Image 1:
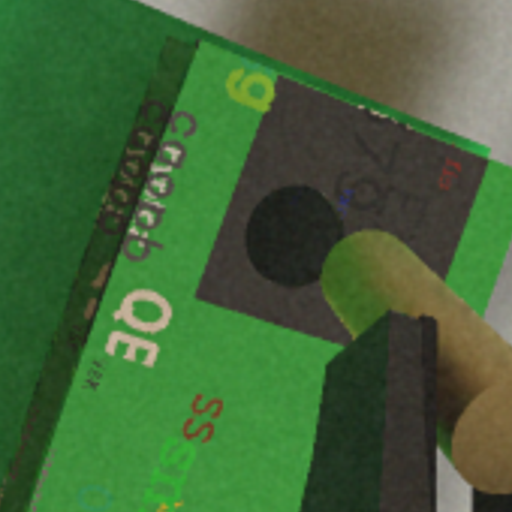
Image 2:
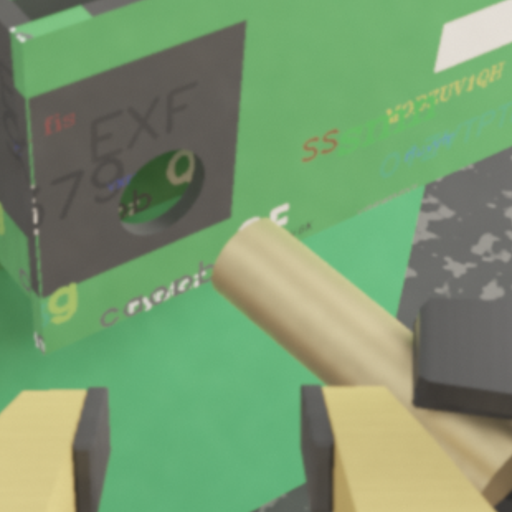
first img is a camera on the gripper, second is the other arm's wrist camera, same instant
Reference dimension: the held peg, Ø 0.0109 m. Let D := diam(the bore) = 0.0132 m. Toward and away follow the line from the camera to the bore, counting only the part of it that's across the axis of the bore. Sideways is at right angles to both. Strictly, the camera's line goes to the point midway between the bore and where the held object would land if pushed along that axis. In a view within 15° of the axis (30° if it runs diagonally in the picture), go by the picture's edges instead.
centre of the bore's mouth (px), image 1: (295, 236)
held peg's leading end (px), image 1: (367, 275)
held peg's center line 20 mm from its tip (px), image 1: (425, 341)
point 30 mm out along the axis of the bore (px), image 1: (388, 287)
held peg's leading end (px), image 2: (244, 256)
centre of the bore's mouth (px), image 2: (162, 193)
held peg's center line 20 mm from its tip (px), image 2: (363, 355)
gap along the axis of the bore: 0.018 m
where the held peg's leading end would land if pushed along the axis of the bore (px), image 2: (165, 173)
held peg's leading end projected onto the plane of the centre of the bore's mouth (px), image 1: (316, 247)
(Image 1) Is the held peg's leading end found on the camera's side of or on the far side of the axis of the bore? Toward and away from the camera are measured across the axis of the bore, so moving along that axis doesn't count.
far side
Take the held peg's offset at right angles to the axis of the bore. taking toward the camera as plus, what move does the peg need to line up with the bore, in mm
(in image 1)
+3 mm
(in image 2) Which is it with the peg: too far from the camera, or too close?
Too close to the camera, 2 mm.
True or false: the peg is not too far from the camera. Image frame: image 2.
True
